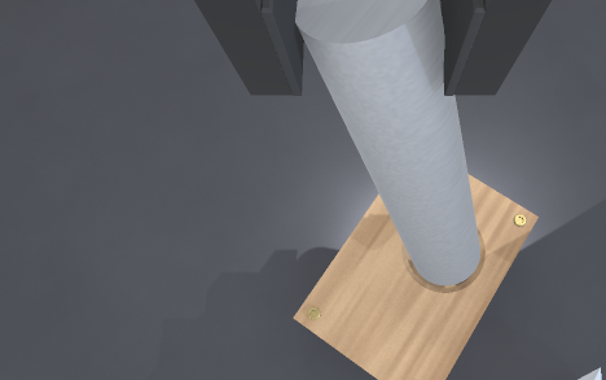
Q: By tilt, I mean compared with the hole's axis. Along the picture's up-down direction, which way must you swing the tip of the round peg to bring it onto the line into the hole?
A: Upward

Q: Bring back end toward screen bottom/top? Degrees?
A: Toward screen bottom, 12.5°

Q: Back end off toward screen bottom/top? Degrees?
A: Toward screen top, 12.5°

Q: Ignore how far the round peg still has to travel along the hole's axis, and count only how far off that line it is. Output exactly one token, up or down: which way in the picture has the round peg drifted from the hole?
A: down

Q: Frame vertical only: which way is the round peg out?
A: Toward the bottom

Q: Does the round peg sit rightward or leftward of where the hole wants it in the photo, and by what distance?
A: Leftward, 0.9 mm

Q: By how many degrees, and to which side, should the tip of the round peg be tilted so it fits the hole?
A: 13.9° to the left
